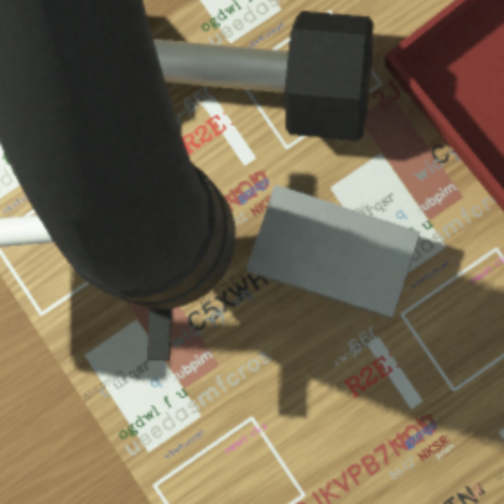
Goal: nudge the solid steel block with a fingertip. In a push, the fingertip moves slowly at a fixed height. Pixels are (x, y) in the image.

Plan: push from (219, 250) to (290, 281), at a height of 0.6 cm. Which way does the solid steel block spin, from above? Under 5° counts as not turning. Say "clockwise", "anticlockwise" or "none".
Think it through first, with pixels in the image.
In the image, it goes mostly right.
The center of mass is at (334, 252).
The push's line passes below the center of mass.
Pushing right, below the center of mass, turns it counterclockwise.
Answer: anticlockwise
